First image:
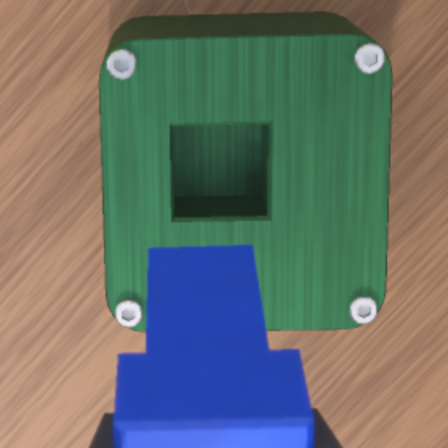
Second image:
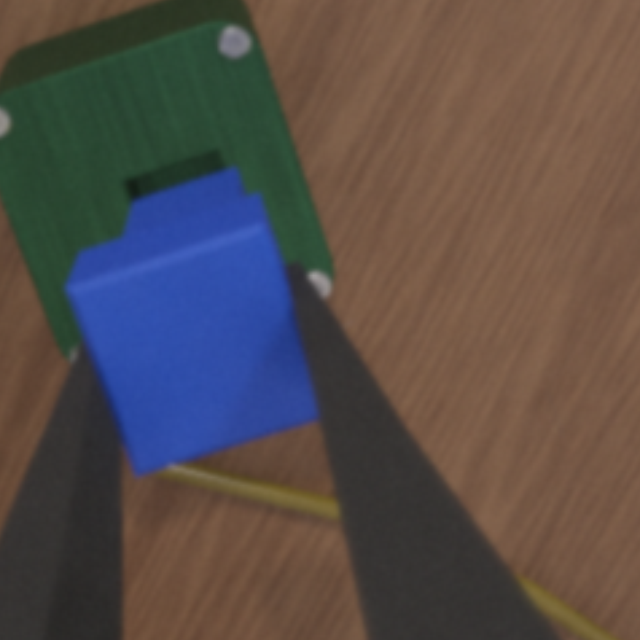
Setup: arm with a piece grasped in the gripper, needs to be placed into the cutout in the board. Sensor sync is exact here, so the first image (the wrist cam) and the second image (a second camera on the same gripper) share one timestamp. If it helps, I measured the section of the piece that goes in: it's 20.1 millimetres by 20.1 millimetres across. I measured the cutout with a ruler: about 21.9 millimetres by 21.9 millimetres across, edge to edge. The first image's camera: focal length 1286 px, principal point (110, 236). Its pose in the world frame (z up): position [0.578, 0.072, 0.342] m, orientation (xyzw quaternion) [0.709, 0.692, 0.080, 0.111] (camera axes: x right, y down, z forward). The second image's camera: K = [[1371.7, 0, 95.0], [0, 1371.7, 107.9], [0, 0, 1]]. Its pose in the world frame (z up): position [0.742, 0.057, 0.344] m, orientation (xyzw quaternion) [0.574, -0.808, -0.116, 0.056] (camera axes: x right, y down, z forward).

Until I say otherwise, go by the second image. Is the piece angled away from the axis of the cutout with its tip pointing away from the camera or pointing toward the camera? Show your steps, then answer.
Tip at (202, 233)
50 mm back along its center line: (200, 308)
If it were straight, that would be at (213, 346)
The difference has a component of 38.3 px toward the camera
At about 6.16 px/mm, that's 38.3 / 6.16 = 6.2 mm
Its rear end leans asin(6.2 / 50) = 7° that way, so its tip points away from the camera
Answer: away
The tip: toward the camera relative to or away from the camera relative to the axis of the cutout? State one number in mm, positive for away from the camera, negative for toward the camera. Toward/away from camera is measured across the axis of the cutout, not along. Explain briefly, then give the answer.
The second image: tip at (202, 233), cutout at (186, 212)
The first image: tip at (201, 291), cutout at (221, 172)
Let g be the gap along the axis, d the offset away from the second image's camera, and s the offset to the right in the second image
s ≈ 3.0 mm
In the second image it looks 4.2 mm out along the axis: 0.33 g + 0.95 d - 0.01 s = 4.2
In the first image it looks 22.2 mm out along the axis: 0.22 g - 0.89 d - 0.4 s = 22.2
Solving: g = 51.7 mm, d = -13.5 mm
Answer: -13.5
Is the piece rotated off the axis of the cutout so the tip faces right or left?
right
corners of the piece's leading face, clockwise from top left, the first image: (151, 249), (248, 246), (249, 333), (155, 335)
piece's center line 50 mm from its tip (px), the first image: (209, 425)
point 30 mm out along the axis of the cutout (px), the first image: (227, 203)
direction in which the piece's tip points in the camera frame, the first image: [0.04, -0.39, 0.92]
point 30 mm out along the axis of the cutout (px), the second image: (189, 260)
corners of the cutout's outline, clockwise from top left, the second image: (124, 183), (217, 153), (247, 241), (155, 270)
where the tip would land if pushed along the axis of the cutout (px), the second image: (194, 154)
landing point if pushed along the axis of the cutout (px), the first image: (195, 223)
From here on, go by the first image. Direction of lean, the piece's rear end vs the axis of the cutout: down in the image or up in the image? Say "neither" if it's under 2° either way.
down
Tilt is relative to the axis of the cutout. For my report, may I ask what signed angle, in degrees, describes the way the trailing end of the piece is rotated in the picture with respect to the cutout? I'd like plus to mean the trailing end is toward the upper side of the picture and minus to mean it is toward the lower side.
-7°
